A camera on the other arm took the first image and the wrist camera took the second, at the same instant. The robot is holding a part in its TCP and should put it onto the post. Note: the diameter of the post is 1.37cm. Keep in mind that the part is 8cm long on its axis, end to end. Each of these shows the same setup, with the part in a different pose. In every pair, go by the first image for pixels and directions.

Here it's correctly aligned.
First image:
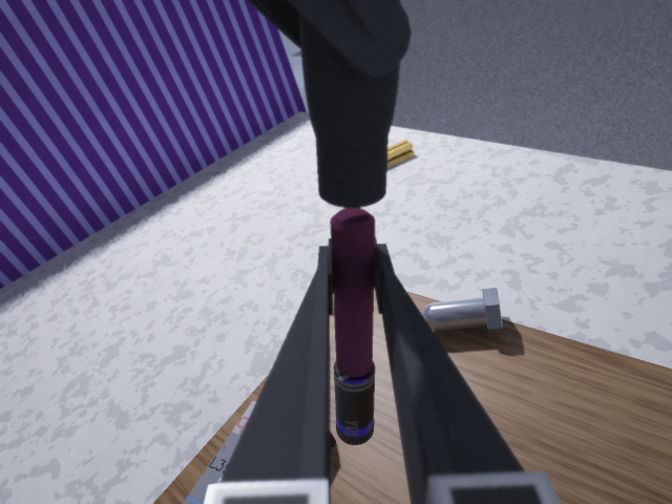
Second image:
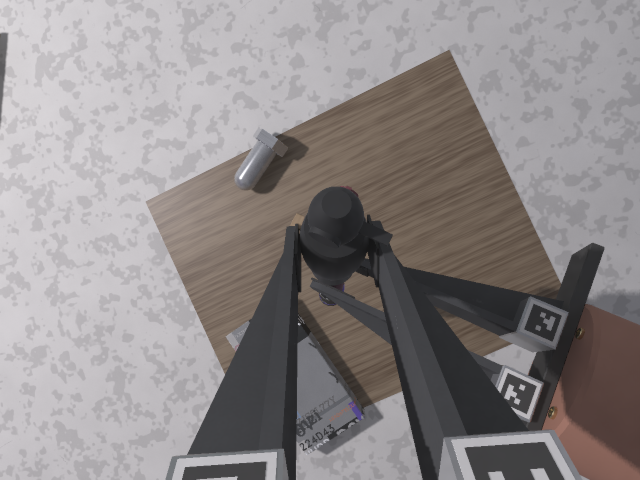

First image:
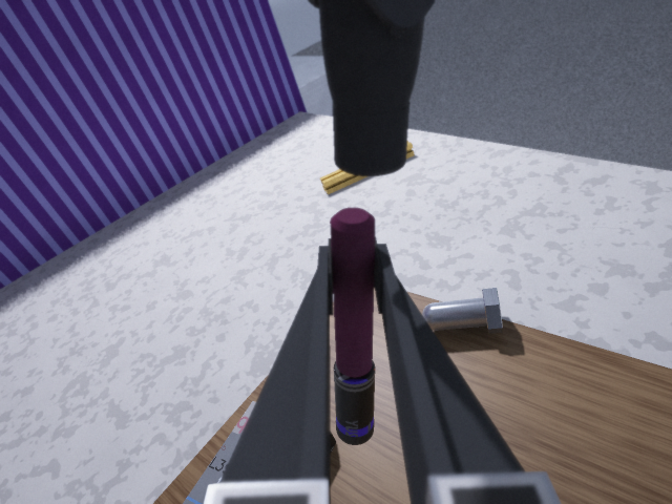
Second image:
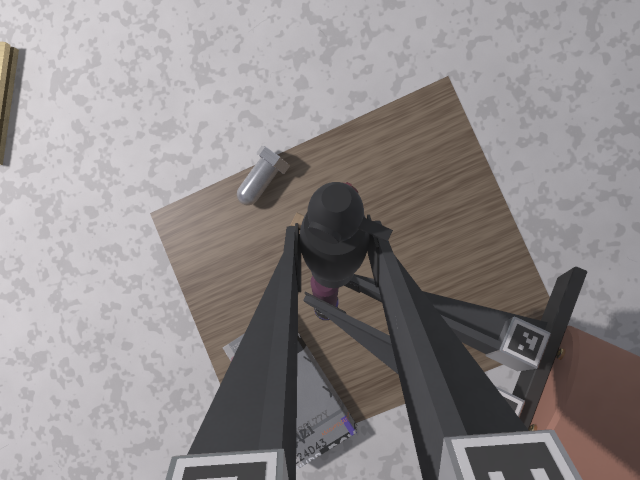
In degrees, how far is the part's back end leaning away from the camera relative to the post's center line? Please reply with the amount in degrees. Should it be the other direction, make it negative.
0
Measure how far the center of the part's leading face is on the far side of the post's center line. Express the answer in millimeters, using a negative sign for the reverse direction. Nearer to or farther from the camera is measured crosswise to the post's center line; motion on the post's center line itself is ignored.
-1.3

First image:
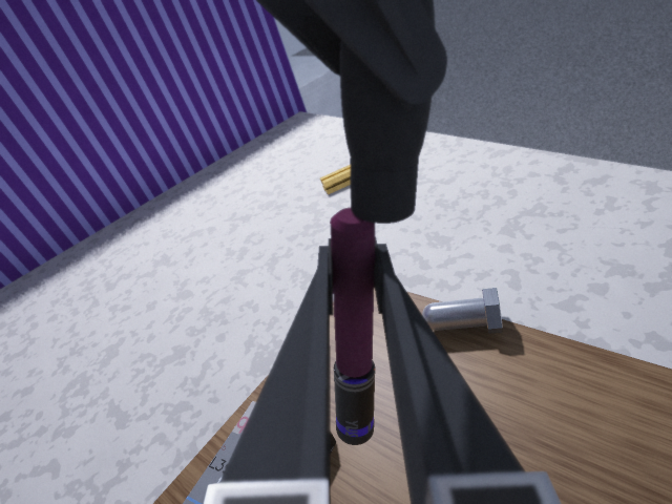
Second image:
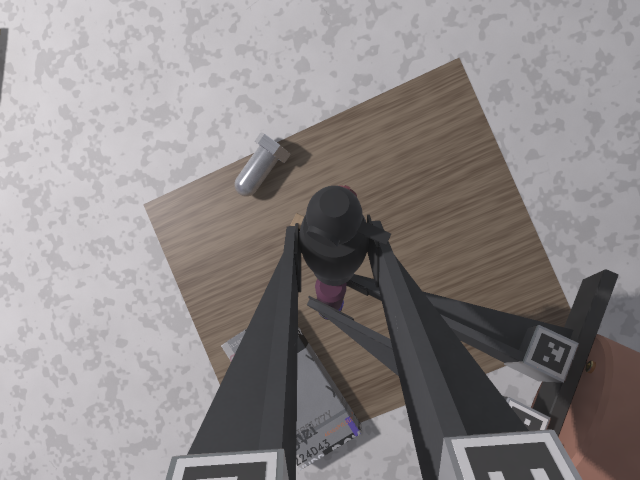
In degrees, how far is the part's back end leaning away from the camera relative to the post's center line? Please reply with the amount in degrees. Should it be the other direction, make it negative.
1
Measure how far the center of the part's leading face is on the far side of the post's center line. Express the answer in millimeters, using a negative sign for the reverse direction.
3.9

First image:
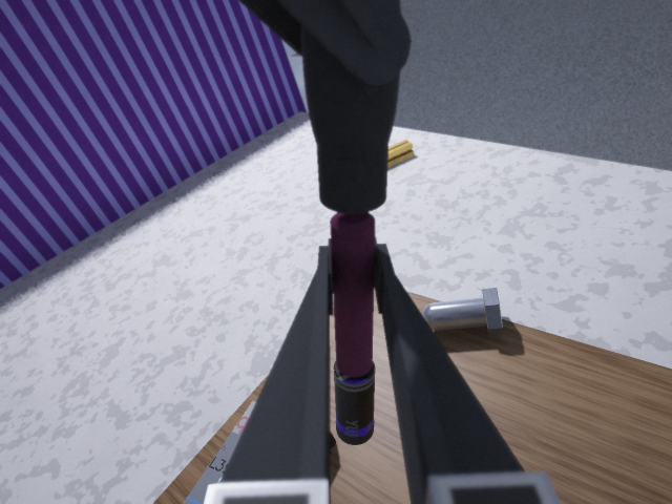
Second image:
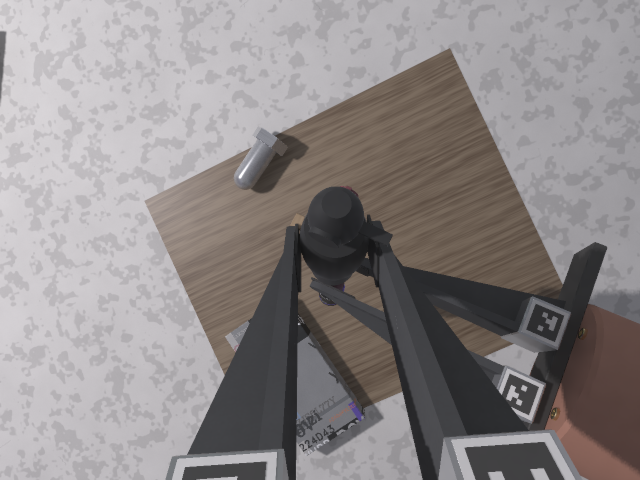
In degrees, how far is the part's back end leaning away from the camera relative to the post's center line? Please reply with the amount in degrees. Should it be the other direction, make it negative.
0
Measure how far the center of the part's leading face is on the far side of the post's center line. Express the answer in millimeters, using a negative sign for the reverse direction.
0.1

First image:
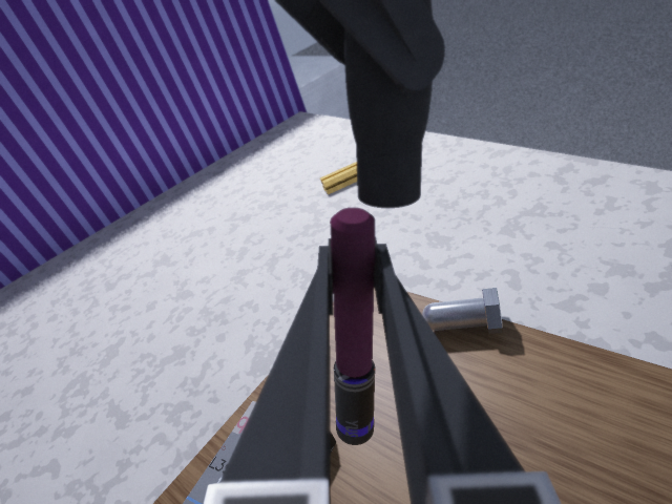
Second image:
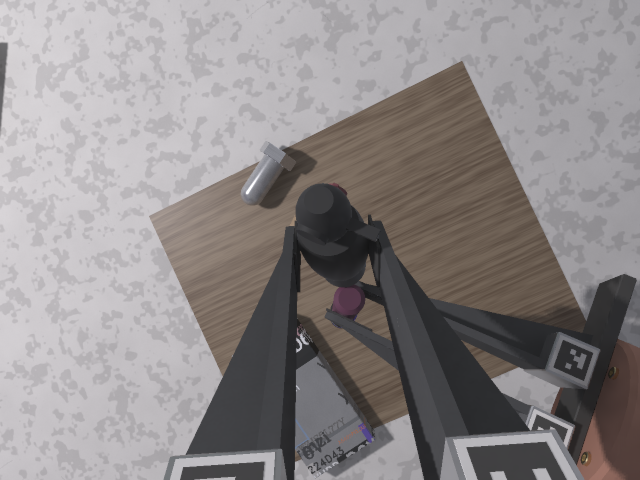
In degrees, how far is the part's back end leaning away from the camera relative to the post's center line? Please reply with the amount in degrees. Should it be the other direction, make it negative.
6
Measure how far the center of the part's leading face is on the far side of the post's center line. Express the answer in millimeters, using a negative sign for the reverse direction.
9.6
